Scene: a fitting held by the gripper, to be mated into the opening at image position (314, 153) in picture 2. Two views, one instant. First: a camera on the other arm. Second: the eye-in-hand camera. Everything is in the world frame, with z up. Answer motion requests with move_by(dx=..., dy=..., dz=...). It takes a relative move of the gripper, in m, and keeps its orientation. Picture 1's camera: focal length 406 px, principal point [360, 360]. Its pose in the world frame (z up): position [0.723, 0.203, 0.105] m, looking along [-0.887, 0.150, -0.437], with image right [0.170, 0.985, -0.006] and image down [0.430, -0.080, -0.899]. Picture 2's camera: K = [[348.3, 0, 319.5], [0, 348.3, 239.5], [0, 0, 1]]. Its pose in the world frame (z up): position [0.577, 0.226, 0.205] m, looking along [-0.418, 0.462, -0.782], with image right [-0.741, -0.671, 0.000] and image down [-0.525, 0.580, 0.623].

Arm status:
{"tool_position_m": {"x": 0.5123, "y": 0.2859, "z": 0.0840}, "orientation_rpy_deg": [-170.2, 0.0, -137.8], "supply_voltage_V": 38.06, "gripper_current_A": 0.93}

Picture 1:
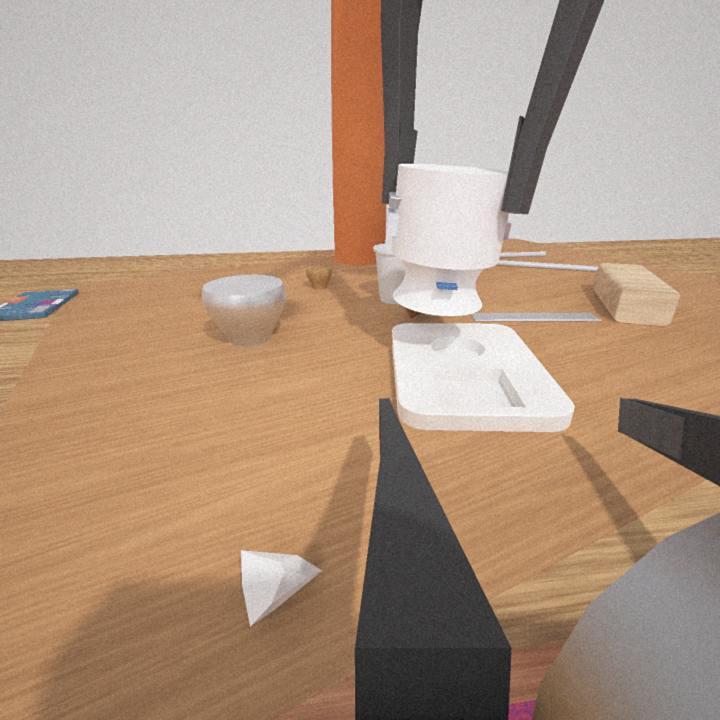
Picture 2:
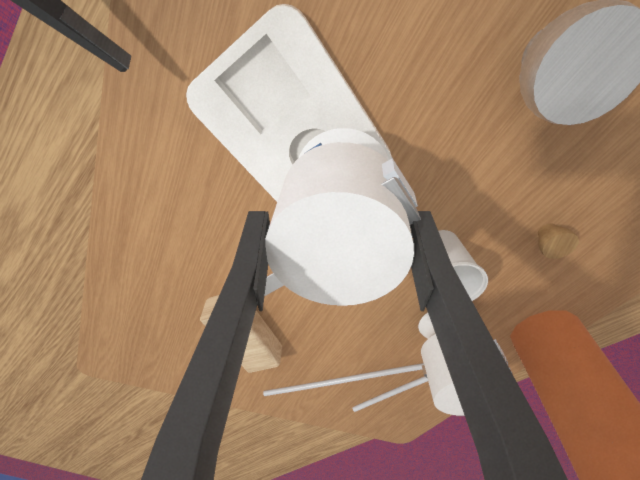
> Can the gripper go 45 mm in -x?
move_by(dx=-0.0450, dy=0.0000, dz=0.0000)
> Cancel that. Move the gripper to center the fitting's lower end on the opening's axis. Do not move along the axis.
move_by(dx=0.0119, dy=0.0111, dz=0.0000)
